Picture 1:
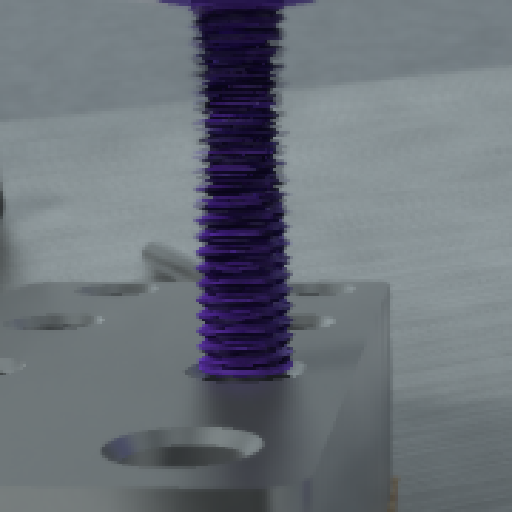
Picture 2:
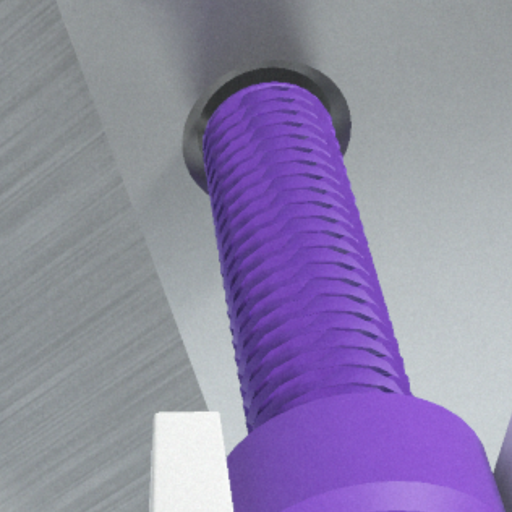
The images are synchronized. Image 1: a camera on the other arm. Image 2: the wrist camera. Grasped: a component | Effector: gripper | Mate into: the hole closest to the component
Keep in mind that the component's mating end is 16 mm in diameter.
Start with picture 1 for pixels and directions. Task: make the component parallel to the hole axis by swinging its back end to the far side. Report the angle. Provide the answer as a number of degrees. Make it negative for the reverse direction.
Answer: 0
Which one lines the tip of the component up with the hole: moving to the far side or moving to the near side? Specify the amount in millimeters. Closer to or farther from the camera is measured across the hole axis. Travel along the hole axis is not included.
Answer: 0.0 mm
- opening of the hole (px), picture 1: (246, 369)
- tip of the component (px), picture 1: (246, 368)
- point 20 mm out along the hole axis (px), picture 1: (243, 248)
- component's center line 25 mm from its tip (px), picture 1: (242, 216)
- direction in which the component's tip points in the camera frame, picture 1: [0.01, 0.99, 0.13]
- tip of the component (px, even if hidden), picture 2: (266, 138)
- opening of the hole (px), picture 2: (266, 138)
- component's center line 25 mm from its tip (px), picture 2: (294, 264)
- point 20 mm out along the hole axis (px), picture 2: (288, 236)
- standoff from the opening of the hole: 0.2 mm
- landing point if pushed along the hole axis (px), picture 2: (265, 138)
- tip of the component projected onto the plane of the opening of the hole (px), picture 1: (246, 369)
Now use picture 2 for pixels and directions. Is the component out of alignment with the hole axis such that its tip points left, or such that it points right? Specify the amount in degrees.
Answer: 0 deg
